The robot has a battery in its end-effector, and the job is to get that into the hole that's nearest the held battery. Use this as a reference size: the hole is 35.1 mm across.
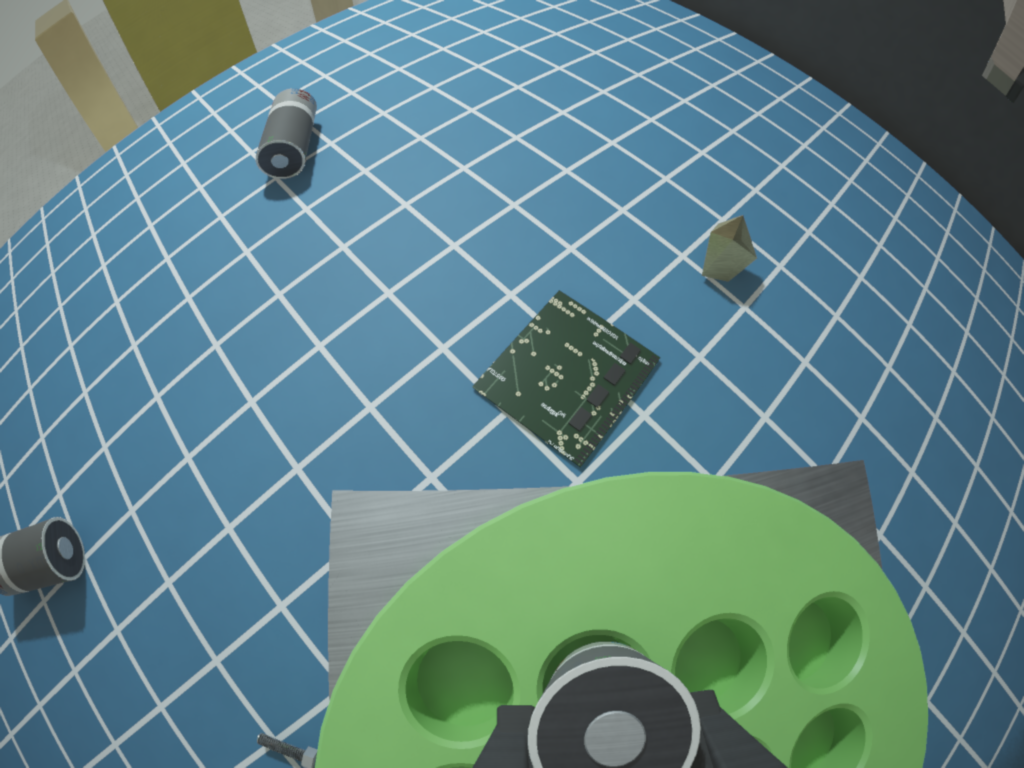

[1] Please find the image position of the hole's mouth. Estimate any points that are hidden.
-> (597, 686)

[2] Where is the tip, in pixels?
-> (603, 693)

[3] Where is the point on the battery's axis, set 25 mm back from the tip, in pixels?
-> (607, 707)

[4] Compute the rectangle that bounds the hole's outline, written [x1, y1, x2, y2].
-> [543, 635, 650, 736]

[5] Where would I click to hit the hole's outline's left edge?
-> (542, 689)

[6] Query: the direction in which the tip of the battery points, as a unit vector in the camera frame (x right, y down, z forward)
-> [0.15, 0.44, 0.89]

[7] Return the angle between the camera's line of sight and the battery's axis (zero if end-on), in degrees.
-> 9

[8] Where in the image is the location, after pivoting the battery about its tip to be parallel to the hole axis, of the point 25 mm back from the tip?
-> (621, 709)

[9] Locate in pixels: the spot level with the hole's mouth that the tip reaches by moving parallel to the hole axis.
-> (598, 688)

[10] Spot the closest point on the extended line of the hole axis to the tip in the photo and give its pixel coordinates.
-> (602, 692)

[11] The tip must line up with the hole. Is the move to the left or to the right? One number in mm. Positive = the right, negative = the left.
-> -0.3

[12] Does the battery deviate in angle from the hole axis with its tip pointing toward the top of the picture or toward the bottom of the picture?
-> Down

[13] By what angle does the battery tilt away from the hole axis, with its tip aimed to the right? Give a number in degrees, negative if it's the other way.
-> 8

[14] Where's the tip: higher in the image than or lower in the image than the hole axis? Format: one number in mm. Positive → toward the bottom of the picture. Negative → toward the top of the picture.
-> 0.4
